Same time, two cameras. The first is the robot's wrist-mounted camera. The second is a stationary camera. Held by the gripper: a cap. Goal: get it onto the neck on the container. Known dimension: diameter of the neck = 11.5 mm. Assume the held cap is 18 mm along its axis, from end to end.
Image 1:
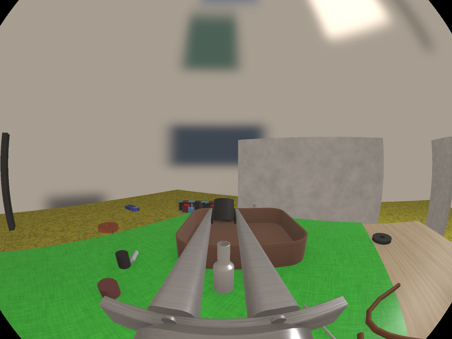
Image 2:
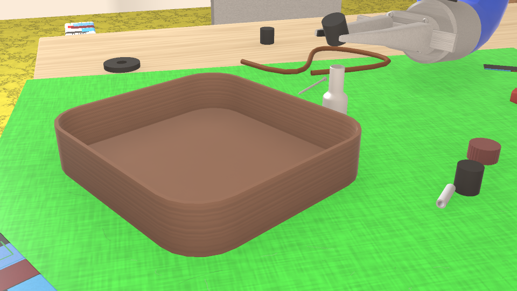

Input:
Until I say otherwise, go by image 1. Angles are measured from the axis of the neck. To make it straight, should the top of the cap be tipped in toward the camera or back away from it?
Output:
It should be tipped 25 degrees in toward the camera.
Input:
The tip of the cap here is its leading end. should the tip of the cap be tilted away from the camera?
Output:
yes
